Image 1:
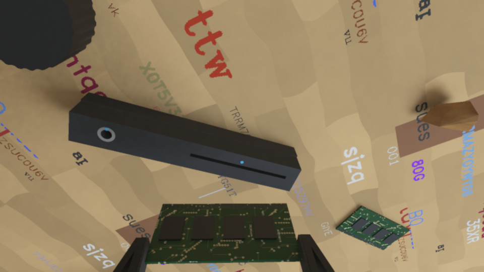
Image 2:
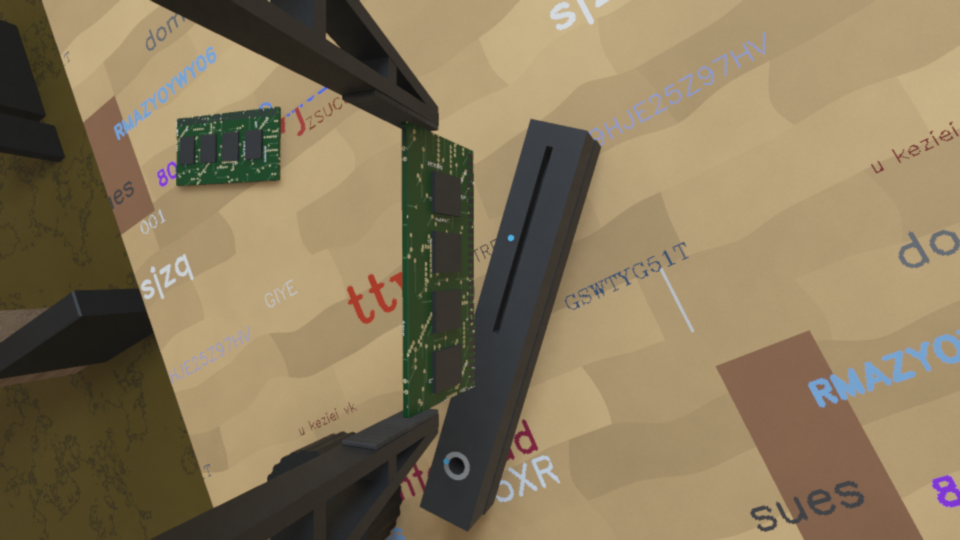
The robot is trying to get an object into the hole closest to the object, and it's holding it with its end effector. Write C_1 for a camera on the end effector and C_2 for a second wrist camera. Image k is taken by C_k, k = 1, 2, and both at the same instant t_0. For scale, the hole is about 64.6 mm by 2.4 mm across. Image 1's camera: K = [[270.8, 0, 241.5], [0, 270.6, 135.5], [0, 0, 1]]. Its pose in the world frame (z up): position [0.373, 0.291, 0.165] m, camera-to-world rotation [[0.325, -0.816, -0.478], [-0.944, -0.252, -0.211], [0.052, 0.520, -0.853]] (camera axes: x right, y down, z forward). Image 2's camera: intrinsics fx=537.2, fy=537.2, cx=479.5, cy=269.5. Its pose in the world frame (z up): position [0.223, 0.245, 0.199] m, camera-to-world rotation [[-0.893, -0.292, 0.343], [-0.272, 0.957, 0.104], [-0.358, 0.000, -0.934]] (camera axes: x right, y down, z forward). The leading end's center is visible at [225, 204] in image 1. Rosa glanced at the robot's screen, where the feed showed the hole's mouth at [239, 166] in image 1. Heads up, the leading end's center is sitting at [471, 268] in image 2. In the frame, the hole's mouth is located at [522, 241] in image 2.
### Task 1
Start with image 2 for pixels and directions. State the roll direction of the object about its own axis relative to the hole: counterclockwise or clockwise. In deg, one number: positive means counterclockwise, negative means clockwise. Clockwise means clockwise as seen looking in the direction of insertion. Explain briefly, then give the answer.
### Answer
Across its leading end, its midline runs from [471, 155] to [472, 381]
Matched to the hole, that would run from [501, 157] to [443, 374]
So it's rolled about 17° counterclockwise
So: 17
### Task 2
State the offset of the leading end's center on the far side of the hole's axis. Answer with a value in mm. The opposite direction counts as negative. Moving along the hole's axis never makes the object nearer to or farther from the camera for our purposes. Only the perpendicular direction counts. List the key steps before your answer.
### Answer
Image 2: leading end at [471, 268], hole at [522, 241]
Image 1: leading end at [225, 204], hole at [239, 166]
Let g be the gap along the axis, d the offset away from image 2's camera, and s the offset downward in image 2
s ≈ 9.5 mm
In image 2 it looks 12.1 mm out along the axis: 0.29 g + 0.95 d - 0.09 s = 12.1
In image 1 it looks 18.8 mm out along the axis: 0.61 g - 0.78 d - 0.14 s = 18.8
Solving: g = 36.3 mm, d = 2.6 mm
So: 2.6
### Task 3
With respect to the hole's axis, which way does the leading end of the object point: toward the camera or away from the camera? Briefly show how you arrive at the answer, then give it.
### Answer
Leading end at [471, 268]
30 mm back along its center line: [414, 270]
If it were straight, that would be at [421, 268]
The difference has a component of 7.0 px away from the camera
At about 4.04 px/mm, that's 7.0 / 4.04 = 1.7 mm
Its rear end leans asin(1.7 / 30) = 3° that way, so its leading end points toward the camera
So: Toward
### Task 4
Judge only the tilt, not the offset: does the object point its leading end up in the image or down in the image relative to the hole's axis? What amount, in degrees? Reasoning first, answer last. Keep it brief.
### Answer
Leading end at [471, 268]
30 mm back along its center line: [414, 270]
If it were straight, that would be at [421, 268]
The difference has a component of 2.2 px down in the image
At about 4.53 px/mm, that's 2.2 / 4.53 = 0.5 mm
Its rear end leans asin(0.5 / 30) = 1° that way, so its leading end points up in the image
So: 1 degree up
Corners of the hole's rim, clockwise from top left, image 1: [191, 153], [285, 176], [284, 178], [190, 156]
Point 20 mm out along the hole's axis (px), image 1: [241, 188]
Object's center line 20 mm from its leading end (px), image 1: [224, 235]
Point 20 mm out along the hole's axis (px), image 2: [503, 237]
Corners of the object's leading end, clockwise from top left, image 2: [468, 155], [473, 155], [474, 381], [469, 381]
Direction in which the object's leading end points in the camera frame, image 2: [0.41, -0.01, 0.91]
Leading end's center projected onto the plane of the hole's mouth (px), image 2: [512, 269]
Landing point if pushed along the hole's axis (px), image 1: [225, 162]
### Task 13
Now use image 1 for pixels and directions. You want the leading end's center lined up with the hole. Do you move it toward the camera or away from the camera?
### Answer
Away
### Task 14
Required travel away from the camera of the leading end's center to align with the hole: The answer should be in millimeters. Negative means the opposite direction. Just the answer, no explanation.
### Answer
4.0
